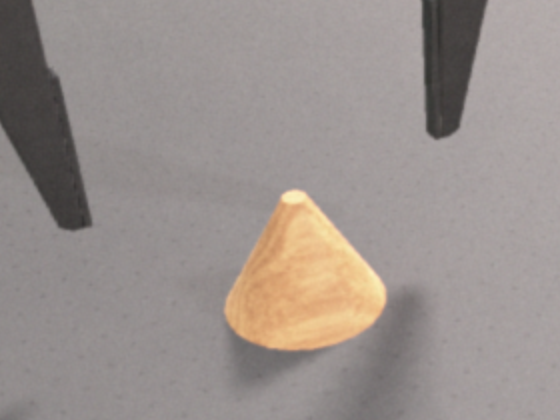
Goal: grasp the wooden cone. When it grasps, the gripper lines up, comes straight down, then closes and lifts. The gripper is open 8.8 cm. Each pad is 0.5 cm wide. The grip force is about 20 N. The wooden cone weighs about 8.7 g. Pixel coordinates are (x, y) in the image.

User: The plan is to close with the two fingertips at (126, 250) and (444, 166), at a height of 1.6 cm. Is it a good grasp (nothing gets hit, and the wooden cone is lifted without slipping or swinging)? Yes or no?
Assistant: No
